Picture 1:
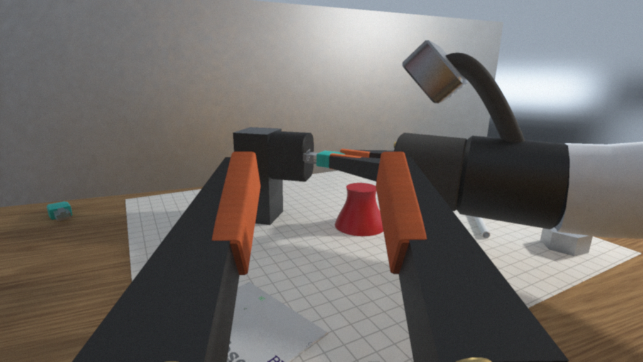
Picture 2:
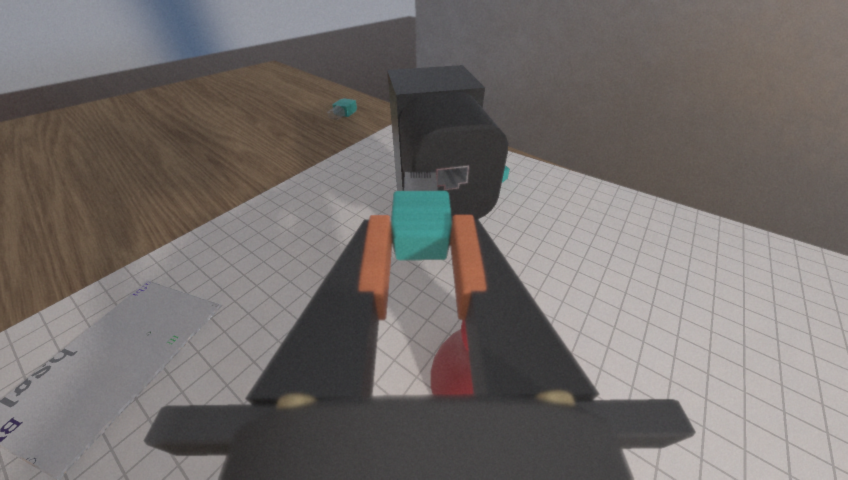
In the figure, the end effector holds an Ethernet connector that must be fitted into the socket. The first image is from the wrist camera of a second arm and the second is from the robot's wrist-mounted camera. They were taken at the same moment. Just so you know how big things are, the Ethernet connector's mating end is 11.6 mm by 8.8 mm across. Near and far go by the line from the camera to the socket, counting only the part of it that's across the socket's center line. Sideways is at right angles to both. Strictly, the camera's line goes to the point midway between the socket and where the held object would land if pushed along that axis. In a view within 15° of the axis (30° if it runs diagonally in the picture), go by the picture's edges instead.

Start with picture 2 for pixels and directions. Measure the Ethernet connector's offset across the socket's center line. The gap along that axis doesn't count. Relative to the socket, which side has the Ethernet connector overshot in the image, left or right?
Left
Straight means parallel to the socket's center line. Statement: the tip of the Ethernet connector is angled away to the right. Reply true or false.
true
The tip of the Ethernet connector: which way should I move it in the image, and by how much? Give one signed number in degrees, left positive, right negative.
10°
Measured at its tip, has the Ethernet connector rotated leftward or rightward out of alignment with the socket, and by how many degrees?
Rightward, 10°
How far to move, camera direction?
5.4 mm away from the camera.
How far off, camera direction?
5.4 mm too close to the camera.
